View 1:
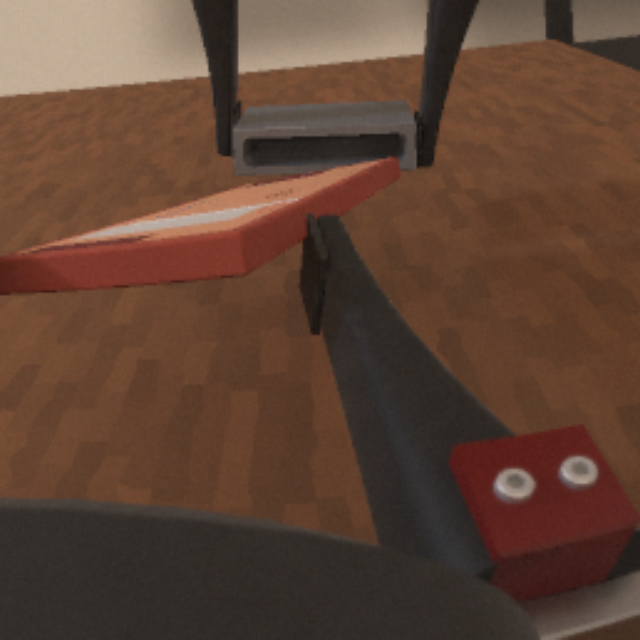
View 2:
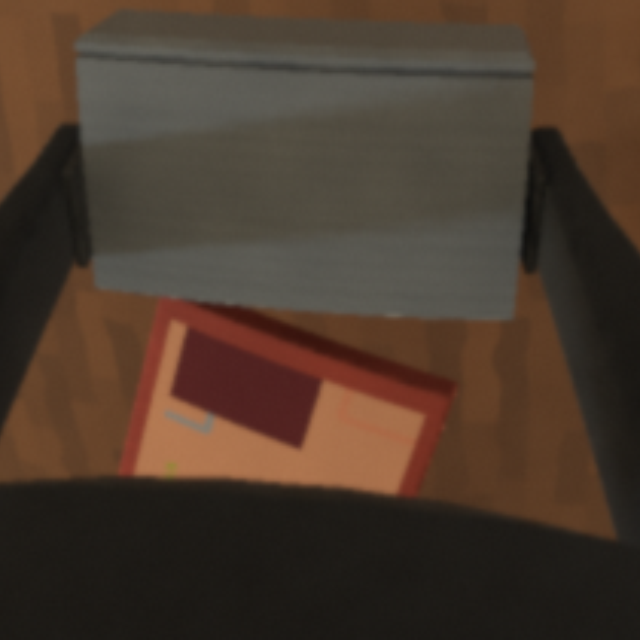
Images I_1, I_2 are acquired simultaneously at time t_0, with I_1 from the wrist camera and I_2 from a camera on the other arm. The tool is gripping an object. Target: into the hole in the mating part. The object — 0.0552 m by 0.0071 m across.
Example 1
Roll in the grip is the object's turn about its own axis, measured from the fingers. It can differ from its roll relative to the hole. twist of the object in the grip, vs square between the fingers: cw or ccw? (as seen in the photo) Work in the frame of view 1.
ccw
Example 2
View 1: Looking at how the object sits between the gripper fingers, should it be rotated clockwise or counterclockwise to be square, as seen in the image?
Clockwise
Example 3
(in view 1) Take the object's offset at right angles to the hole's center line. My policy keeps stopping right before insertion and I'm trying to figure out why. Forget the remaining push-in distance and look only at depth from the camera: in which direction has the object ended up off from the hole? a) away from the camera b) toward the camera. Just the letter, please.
a
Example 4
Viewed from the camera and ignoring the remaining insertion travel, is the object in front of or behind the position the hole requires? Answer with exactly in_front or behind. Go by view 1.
behind
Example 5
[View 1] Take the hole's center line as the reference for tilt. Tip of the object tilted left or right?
Right
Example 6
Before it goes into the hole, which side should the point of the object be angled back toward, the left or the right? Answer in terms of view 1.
It should be angled back toward the left.
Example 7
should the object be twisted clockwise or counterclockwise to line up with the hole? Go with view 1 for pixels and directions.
clockwise
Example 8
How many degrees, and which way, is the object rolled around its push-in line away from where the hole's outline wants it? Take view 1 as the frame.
11° counterclockwise.
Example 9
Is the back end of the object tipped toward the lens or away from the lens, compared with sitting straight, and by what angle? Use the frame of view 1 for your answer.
Toward the lens, 8°
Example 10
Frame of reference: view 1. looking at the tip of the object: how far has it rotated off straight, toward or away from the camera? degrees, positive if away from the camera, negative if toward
+8°
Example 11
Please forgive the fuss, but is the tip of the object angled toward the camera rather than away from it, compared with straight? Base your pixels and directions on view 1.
No
